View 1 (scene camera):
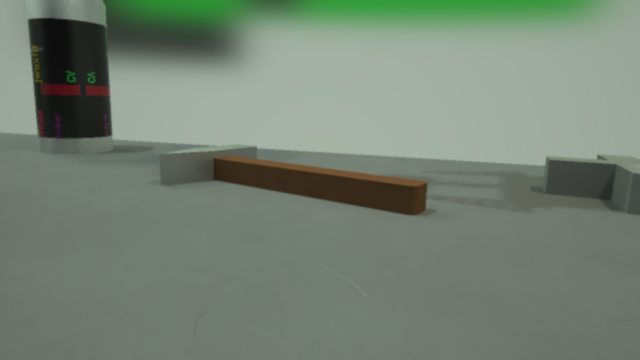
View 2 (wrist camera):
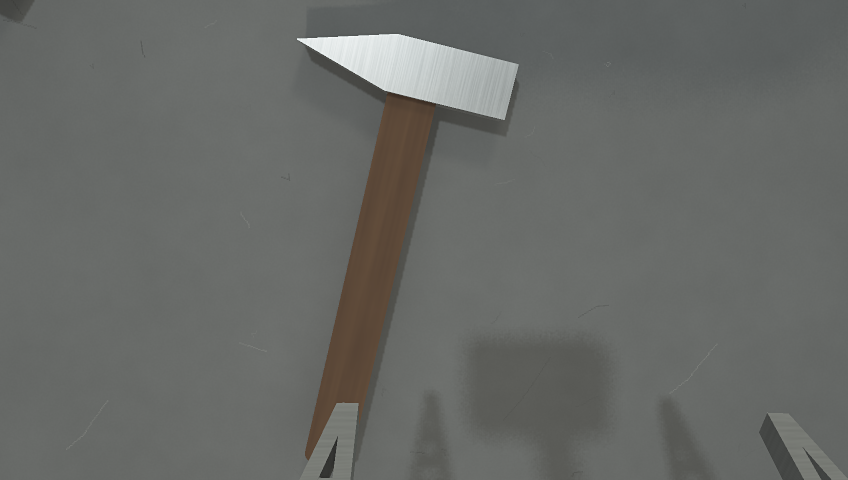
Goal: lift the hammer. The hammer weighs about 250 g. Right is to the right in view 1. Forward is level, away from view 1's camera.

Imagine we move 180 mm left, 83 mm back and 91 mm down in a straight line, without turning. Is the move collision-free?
Yes
